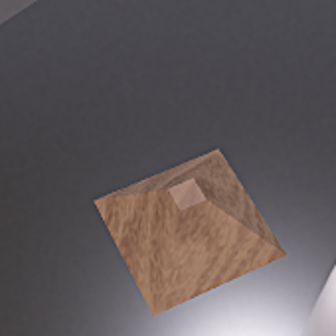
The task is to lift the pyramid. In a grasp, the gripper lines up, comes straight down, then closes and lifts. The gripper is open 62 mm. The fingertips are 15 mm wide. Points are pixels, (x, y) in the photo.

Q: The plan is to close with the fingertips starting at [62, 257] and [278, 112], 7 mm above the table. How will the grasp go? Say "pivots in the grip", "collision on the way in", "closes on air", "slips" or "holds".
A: slips
